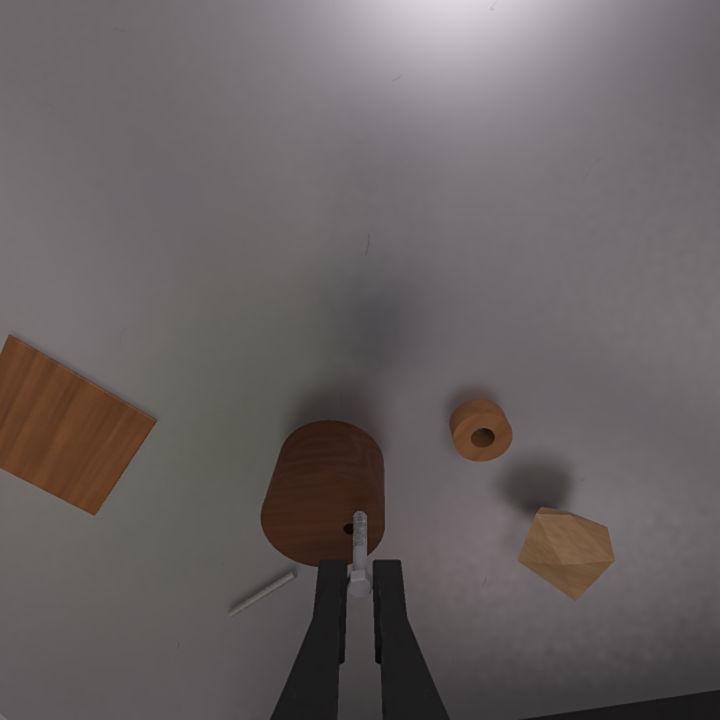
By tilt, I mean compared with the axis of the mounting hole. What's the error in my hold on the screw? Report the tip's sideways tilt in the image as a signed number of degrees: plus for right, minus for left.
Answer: -2°
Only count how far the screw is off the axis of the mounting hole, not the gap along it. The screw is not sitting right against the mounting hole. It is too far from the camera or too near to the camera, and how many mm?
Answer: Too near to the camera, by 10.1 mm.
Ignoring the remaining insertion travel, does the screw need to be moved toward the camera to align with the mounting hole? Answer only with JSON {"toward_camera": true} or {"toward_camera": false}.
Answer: {"toward_camera": false}
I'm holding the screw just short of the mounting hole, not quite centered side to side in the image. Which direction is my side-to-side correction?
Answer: Leftward.
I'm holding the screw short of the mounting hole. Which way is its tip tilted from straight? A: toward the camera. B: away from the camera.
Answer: B
